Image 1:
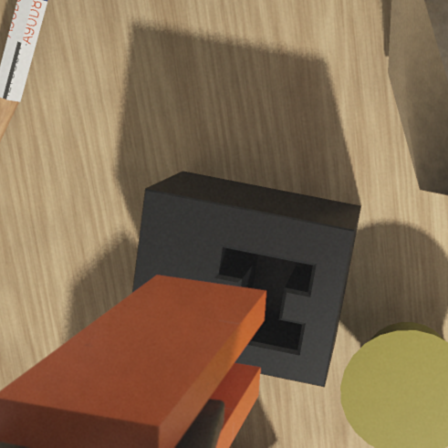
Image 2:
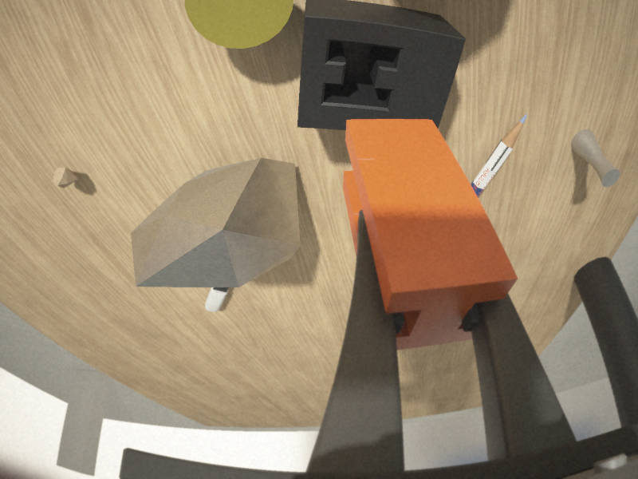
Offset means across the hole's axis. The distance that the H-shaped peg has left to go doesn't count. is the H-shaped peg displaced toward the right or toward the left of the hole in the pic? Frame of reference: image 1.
toward the left
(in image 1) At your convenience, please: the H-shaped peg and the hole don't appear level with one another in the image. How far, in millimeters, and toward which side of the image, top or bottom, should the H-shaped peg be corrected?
Toward the bottom, 6.7 mm
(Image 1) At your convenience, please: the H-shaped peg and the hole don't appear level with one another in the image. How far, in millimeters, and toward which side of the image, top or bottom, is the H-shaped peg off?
Toward the top, 6.7 mm
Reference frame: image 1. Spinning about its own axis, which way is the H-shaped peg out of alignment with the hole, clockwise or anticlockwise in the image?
It's out anticlockwise.
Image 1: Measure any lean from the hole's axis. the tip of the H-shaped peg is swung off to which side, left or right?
right
